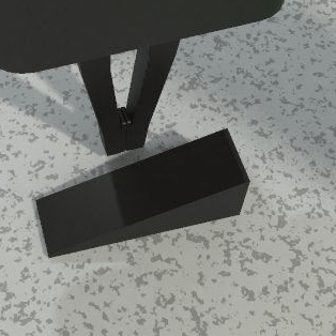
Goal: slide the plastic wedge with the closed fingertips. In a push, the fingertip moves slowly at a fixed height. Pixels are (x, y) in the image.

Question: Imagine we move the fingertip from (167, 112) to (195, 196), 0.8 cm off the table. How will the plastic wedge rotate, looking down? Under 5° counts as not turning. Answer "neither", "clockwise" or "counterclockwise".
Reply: clockwise
